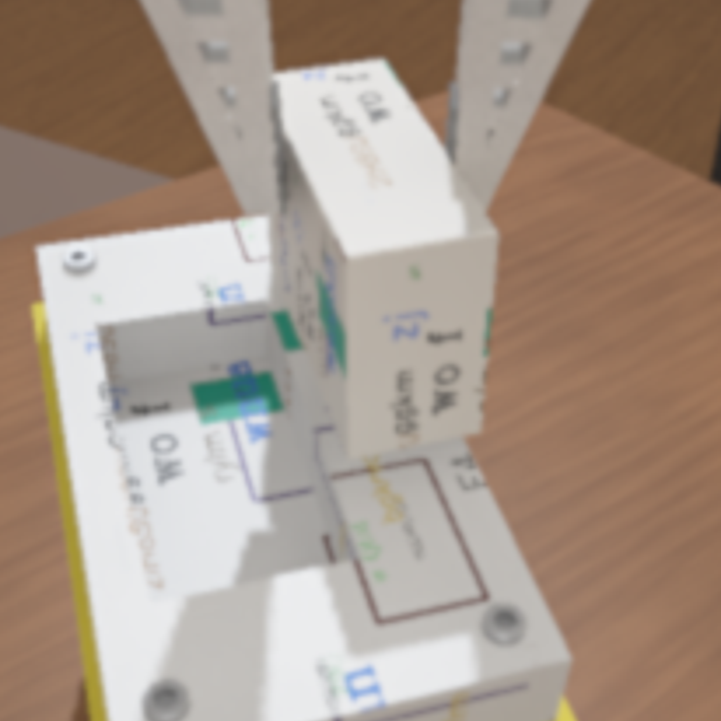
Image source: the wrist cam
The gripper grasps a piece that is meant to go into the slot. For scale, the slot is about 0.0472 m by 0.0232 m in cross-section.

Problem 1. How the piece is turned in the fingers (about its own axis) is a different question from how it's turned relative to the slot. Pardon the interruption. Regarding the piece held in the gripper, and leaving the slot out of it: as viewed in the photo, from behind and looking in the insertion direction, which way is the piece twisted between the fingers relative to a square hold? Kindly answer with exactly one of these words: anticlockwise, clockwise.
anticlockwise

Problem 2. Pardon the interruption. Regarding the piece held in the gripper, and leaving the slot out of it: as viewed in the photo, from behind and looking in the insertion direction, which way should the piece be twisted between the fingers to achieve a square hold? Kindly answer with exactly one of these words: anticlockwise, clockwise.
clockwise

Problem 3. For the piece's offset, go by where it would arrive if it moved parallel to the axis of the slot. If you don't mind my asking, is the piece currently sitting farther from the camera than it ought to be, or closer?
farther

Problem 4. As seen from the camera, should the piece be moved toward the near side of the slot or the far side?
near

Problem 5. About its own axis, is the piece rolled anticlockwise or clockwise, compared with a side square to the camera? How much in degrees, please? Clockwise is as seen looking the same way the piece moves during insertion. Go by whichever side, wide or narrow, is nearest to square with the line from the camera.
Anticlockwise, 16.7°

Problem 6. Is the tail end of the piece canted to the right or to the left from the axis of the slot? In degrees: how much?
Left, 2.0°

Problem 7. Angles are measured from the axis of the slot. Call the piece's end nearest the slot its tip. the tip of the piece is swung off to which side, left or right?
right

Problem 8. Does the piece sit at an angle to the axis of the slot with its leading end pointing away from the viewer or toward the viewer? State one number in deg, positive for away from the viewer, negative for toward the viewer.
-1.0

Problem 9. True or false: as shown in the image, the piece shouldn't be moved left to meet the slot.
False

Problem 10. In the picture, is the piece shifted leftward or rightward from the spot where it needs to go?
It's shifted rightward.
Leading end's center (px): (366, 342)
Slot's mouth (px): (215, 430)
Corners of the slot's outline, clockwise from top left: (95, 324), (265, 298), (360, 558), (150, 603)
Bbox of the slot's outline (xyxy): [95, 298, 360, 603]
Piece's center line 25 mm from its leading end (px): (367, 181)
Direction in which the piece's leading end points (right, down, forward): [-0.01, 0.76, 0.65]
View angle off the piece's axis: 50.0°
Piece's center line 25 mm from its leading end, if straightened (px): (375, 183)
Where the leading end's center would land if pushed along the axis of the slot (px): (366, 349)
